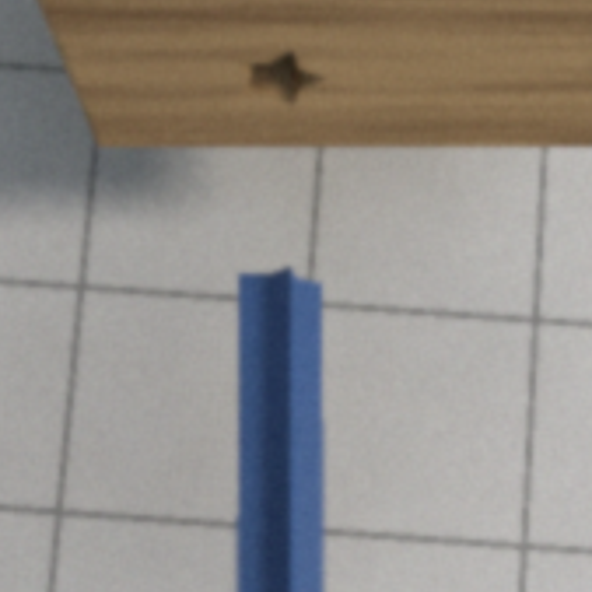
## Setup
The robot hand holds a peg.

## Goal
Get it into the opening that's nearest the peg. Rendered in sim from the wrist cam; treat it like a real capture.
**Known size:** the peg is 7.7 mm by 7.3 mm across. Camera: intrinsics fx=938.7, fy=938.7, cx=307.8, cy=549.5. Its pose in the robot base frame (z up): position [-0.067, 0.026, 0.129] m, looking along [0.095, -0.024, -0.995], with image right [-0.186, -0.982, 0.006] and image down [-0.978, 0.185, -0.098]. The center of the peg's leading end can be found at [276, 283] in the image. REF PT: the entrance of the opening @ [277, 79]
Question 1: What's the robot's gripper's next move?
It's lined up and straight, so slide it straight in.
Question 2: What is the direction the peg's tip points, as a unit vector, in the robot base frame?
[0.98, -0.18, 0.00]
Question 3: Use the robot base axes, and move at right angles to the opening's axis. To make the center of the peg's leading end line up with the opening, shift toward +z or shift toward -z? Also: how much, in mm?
0.0 mm
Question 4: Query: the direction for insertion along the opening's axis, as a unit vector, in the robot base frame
[0.98, -0.18, 0.00]
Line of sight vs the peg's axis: 69°
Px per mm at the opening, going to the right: 11.0
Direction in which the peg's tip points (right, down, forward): [0.00, -1.00, 0.10]
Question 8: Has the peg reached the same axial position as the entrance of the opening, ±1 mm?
No
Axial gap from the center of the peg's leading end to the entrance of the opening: 19.1 mm
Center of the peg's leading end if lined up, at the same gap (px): [278, 283]
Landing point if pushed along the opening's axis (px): [276, 79]
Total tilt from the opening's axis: 0°
